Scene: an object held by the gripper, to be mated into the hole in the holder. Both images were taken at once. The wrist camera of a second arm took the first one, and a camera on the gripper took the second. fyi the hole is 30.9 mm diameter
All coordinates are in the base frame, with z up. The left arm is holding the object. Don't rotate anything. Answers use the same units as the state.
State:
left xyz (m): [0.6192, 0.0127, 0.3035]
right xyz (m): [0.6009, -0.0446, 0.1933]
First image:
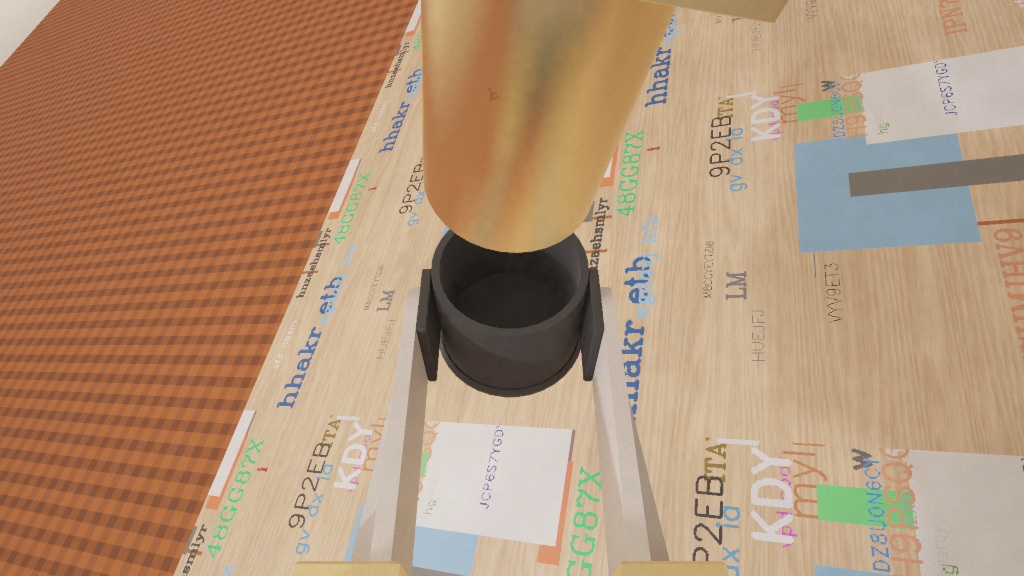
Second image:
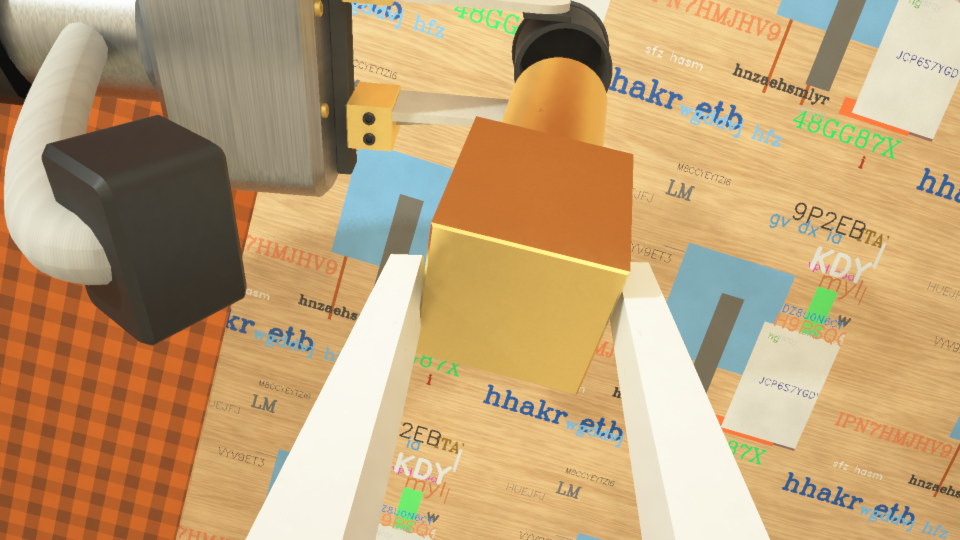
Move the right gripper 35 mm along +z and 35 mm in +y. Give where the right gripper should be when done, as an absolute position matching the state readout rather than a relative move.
[0.6009, -0.0096, 0.2283]
